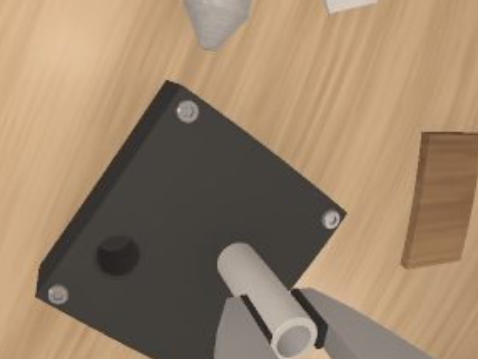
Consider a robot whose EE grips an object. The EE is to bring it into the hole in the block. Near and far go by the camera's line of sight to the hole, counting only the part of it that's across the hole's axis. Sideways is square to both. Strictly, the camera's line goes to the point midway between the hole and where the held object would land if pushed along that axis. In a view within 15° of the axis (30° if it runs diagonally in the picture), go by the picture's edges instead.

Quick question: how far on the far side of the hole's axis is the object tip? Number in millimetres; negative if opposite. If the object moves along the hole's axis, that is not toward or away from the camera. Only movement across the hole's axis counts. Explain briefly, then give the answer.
Tip at [236, 261], hole at [118, 258]
Gap along the axis ≈ 1.5 mm
Pushed straight in, it lands at [235, 259]
Its miss has a component of 54.8 px farther from the camera
Scale that way ≈ 2.7 px/mm
Offset = 54.8 / 2.7 = 20.3 mm
Answer: 20.3
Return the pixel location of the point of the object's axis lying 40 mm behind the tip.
[283, 326]
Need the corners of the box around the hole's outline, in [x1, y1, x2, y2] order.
[96, 238, 139, 277]
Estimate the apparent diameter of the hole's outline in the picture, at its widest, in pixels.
44 px
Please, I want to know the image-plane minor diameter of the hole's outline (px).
39 px
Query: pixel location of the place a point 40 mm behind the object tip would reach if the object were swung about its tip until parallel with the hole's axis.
[283, 326]
